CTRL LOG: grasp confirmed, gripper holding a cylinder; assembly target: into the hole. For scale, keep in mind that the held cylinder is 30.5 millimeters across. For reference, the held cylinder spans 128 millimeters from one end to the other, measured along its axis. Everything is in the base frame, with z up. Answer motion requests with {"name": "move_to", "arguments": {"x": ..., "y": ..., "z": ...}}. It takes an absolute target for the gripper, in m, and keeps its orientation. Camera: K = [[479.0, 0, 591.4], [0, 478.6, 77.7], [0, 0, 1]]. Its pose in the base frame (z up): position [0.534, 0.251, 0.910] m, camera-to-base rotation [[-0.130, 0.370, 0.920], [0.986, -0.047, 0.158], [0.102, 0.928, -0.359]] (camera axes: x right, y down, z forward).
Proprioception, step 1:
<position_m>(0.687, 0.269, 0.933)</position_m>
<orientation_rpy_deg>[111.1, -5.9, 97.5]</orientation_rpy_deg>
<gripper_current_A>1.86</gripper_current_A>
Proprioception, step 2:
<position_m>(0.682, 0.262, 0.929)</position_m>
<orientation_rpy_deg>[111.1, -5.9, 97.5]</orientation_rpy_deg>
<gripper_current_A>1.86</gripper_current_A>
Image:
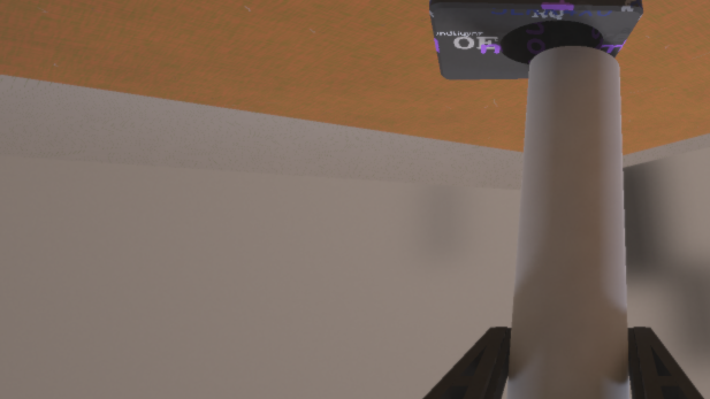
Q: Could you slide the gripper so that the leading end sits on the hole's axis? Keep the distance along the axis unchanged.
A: {"name": "move_to", "arguments": {"x": 0.670, "y": 0.254, "z": 0.929}}
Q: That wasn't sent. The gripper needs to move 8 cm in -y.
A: {"name": "move_to", "arguments": {"x": 0.682, "y": 0.182, "z": 0.929}}
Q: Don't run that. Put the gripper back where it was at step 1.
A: {"name": "move_to", "arguments": {"x": 0.687, "y": 0.269, "z": 0.933}}
